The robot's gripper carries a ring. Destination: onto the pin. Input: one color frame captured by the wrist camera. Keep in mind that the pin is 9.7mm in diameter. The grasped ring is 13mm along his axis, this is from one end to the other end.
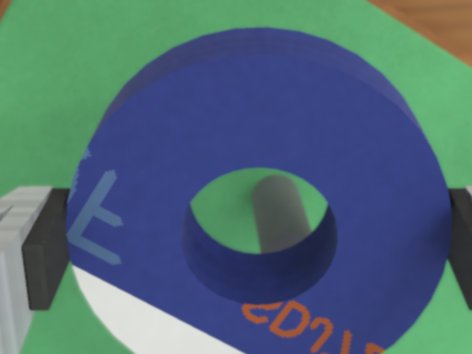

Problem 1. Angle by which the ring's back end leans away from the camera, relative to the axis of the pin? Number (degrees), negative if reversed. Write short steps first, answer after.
If it were straight, the ring would be seen about 26° from end-on
It's seen about 28° from end-on
Its back end leans 28 - 26 = 2° further from the camera, so its leading end points nearer to the camera
Answer: 2
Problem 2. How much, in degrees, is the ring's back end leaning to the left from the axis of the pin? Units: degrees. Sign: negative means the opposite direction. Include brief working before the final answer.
Leading end at [259, 192]
10 mm back along its center line: [259, 227]
If it were straight, that would be at [265, 224]
The difference has a component of 7.0 px to the left
At about 7.48 px/mm, that's 7.0 / 7.48 = 0.9 mm
Its back end leans asin(0.9 / 10) = 5° that way, so its leading end points to the right
Answer: 5
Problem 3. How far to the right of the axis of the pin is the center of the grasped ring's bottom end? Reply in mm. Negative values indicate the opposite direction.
-2.5
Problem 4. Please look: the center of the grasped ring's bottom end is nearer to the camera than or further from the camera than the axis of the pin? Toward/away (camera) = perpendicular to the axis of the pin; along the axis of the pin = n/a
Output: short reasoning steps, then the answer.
Leading end at [259, 192], pin at [290, 258]
Gap along the axis ≈ 12.9 mm
Pushed straight on, it lands at [252, 159]
Its miss has a component of 105.2 px nearer to the camera
Scale that way ≈ 5.4 px/mm
Offset = 105.2 / 5.4 = 19.5 mm
Answer: nearer
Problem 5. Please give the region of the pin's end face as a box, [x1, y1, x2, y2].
[262, 232, 318, 282]
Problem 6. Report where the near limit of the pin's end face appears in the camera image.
[284, 233]
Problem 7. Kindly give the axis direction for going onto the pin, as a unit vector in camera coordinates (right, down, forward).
[-0.09, -0.32, 0.94]
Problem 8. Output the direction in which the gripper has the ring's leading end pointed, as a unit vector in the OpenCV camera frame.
[0.00, -0.36, 0.93]
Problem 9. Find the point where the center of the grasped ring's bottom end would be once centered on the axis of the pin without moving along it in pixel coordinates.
[301, 300]
